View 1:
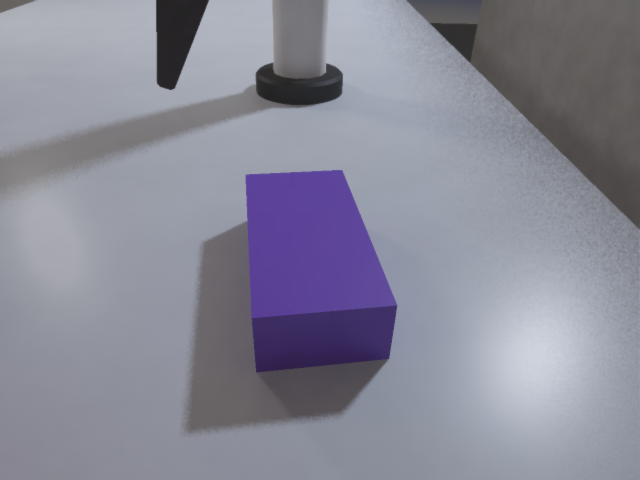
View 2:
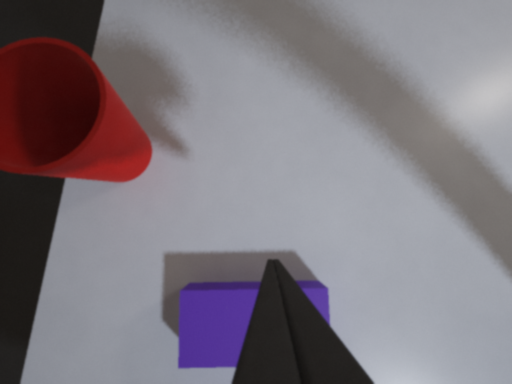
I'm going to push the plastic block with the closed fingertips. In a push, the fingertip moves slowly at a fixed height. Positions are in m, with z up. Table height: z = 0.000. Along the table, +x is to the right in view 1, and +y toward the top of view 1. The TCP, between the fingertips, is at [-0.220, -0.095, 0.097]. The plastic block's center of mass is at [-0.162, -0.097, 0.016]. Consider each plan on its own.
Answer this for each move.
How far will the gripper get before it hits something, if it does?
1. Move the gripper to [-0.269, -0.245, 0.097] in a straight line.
About 0.128 m
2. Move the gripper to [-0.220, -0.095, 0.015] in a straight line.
All the way
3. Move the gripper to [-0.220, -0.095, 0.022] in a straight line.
All the way
